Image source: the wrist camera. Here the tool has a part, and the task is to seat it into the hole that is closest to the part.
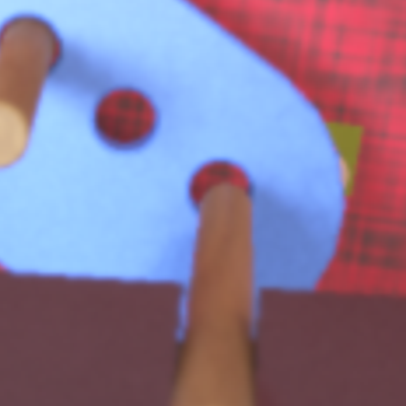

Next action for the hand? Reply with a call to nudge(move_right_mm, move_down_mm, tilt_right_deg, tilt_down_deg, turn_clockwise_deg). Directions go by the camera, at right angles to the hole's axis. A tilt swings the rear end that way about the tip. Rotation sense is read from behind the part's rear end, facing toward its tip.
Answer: nudge(-0.1, 0.3, 4, 2, 0)

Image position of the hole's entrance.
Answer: [220, 192]

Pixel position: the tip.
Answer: [226, 209]

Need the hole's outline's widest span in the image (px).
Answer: 62 px

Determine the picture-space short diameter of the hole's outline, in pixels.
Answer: 60 px

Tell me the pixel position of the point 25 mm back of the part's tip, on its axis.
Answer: [221, 272]

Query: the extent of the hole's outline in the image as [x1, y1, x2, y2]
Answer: [189, 161, 251, 222]

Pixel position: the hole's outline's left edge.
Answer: [189, 192]

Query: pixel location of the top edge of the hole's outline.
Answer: [220, 161]

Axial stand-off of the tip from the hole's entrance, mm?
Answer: Hard to tell when looking along the axis: about 0 to 18 mm. A side view would help.

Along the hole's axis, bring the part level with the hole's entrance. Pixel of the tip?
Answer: [221, 189]
